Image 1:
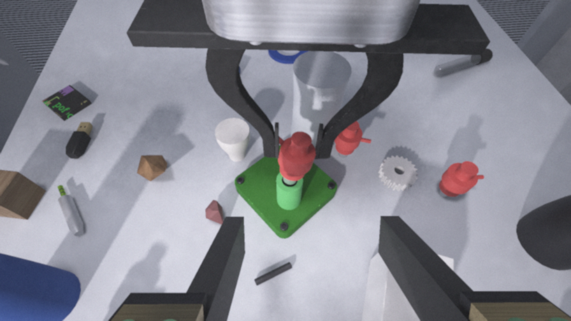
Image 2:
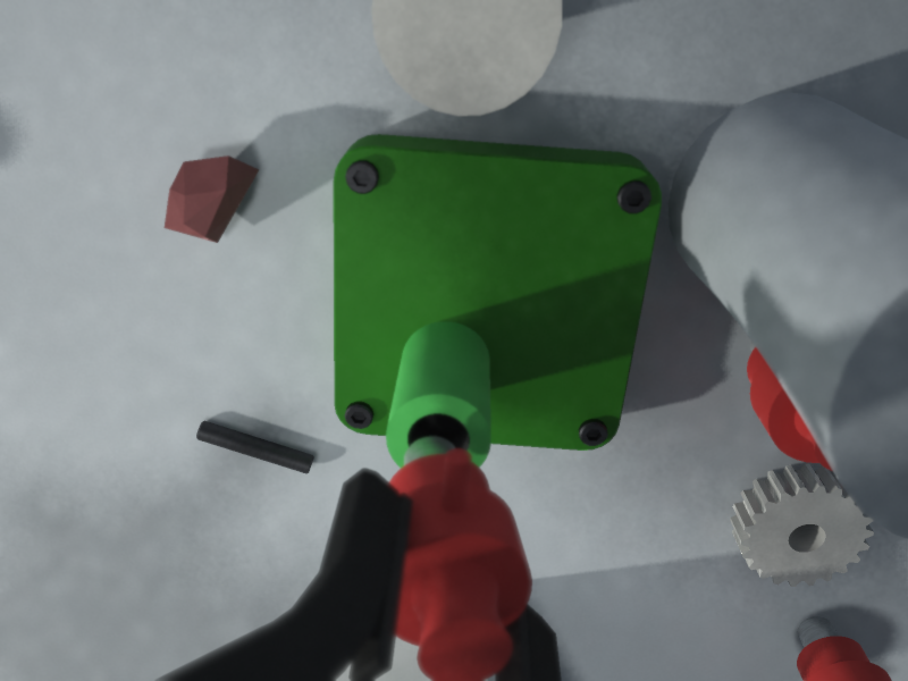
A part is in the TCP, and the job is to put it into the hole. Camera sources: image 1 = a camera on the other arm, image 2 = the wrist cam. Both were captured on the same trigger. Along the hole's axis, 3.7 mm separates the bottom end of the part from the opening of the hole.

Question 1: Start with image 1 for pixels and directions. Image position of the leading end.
(289, 179)
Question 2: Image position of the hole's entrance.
(289, 180)
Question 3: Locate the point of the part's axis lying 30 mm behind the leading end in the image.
(298, 149)
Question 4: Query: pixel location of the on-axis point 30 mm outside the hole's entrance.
(290, 154)
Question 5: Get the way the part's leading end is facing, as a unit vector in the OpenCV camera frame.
[-0.16, 0.61, 0.78]
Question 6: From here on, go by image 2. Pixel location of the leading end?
(430, 457)
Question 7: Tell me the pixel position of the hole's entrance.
(438, 440)
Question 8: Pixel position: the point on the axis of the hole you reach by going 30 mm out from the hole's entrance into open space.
(426, 565)
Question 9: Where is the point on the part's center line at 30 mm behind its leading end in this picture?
(455, 596)
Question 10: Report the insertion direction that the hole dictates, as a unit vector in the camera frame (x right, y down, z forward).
[0.03, -0.44, 0.90]
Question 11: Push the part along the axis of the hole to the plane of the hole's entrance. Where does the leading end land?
(431, 444)
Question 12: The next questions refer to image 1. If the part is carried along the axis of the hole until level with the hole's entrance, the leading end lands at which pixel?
(289, 181)
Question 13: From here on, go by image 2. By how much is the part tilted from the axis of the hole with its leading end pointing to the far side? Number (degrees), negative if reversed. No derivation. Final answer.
-2
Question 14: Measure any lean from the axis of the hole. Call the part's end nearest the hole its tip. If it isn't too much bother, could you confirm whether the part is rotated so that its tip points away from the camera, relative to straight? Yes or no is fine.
No
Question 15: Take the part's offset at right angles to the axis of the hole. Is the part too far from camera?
Yes
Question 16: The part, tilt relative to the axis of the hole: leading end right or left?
left
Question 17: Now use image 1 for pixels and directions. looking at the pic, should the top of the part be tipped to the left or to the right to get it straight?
left
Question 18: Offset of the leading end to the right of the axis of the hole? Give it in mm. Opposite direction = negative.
0
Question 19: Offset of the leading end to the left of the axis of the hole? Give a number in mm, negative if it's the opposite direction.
0
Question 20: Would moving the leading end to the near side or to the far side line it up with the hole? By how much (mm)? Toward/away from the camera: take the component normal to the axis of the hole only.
far side, 1 mm
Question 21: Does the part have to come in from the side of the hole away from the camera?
No
